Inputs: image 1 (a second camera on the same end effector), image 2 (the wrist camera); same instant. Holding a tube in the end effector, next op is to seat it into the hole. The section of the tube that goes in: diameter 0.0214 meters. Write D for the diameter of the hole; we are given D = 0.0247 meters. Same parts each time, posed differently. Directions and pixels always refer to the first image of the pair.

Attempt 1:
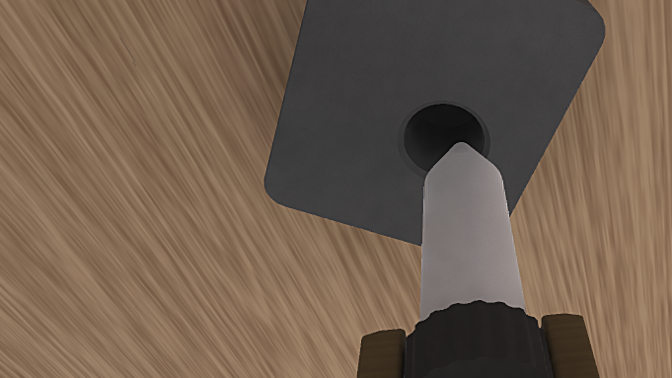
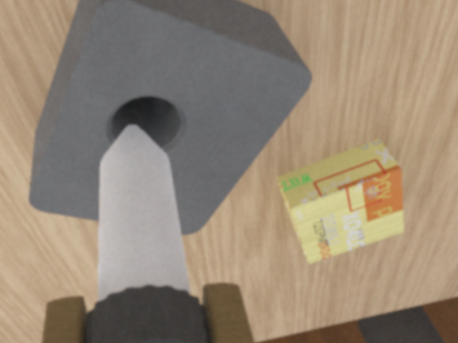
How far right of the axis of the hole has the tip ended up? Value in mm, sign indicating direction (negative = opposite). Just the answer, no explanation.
+5
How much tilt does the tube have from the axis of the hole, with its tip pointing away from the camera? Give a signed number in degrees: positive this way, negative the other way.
-3.4
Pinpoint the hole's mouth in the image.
(444,143)
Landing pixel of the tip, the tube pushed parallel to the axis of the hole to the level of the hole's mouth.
(461,146)

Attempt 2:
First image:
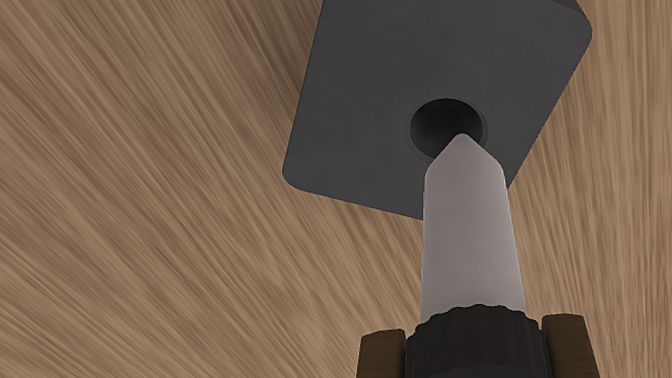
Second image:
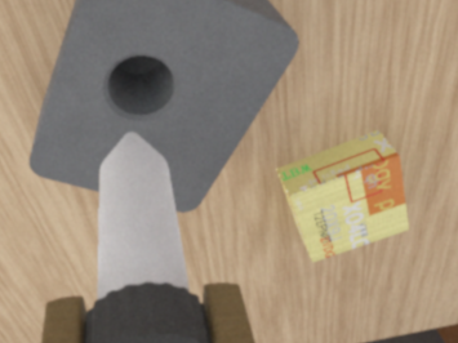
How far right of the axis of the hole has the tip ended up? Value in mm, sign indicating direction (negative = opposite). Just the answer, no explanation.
+5
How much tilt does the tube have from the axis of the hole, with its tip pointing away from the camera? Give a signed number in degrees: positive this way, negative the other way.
0.0
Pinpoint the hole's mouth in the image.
(446,133)
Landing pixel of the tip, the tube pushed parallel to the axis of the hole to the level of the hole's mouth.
(459,109)
